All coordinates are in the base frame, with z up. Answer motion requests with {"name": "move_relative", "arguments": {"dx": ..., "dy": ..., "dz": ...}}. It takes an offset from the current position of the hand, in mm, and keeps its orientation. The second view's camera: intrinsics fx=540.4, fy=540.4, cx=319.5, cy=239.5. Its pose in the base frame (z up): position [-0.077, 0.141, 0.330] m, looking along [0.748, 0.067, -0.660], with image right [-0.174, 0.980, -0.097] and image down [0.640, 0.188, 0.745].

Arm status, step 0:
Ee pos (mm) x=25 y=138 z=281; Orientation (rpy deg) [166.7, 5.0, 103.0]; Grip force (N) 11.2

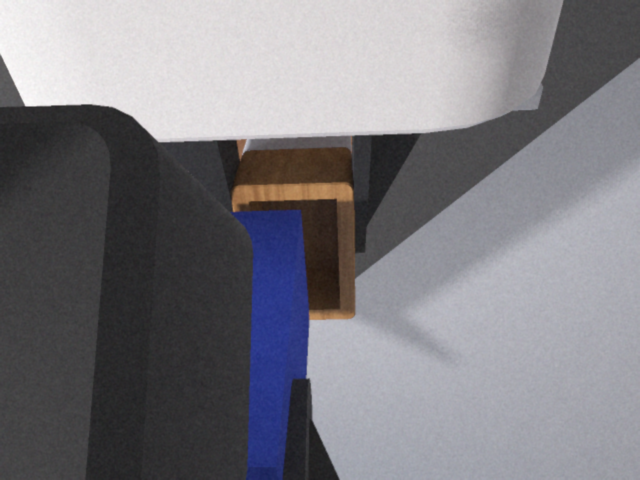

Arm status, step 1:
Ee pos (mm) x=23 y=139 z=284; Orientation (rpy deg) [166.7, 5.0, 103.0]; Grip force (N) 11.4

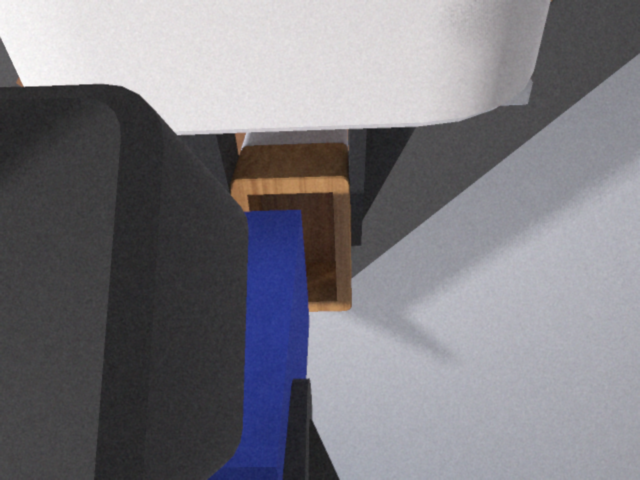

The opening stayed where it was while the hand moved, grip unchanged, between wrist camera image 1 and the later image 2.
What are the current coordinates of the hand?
x=23 y=139 z=284
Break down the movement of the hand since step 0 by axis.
x=-2 y=1 z=3
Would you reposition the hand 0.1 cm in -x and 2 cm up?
{"name": "move_relative", "arguments": {"dx": -1, "dy": 0, "dz": 20}}
